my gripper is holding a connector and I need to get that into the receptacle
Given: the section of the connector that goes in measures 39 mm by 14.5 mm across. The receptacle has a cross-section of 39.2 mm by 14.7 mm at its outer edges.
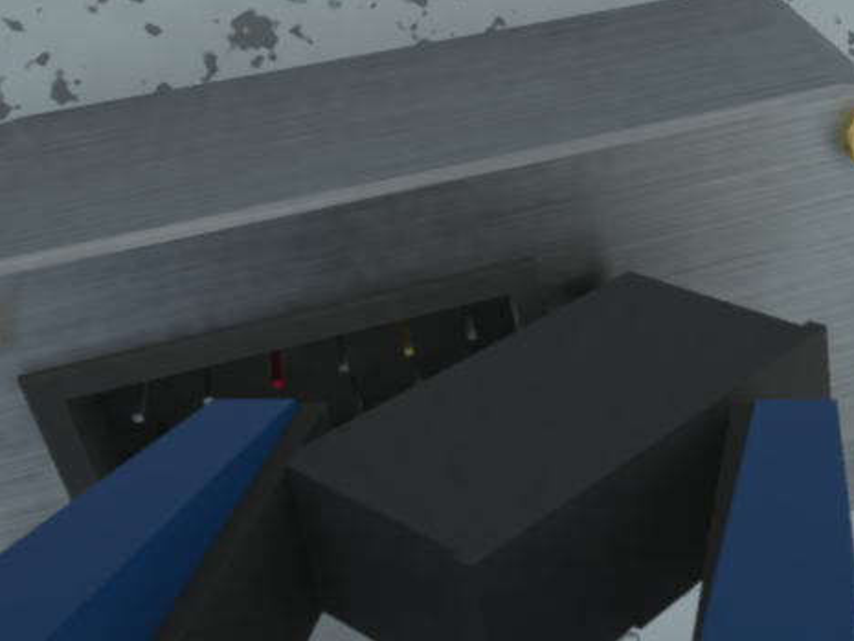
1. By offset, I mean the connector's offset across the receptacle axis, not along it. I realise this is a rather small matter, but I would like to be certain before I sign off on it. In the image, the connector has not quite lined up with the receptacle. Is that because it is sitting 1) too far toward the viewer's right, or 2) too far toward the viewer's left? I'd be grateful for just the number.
1
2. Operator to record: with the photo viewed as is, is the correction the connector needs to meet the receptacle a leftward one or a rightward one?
Leftward
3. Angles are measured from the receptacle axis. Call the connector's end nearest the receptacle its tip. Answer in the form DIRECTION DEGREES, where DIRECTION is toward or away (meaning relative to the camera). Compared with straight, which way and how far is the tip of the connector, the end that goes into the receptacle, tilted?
away 3
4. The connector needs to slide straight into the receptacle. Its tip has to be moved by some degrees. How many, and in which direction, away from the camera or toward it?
3 degrees, toward the camera.
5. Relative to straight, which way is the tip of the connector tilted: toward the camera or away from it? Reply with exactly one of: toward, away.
away
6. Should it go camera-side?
No.
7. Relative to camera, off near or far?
Near
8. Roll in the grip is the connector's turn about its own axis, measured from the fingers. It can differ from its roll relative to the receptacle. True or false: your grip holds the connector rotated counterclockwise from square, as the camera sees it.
True
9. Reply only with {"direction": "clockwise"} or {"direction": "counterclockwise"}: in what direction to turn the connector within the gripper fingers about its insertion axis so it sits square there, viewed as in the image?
{"direction": "clockwise"}
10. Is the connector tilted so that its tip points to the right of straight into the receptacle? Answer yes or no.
no
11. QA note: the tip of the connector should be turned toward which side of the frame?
Right
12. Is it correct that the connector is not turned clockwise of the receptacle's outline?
No
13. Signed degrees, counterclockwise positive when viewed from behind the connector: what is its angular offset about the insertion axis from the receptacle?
-3
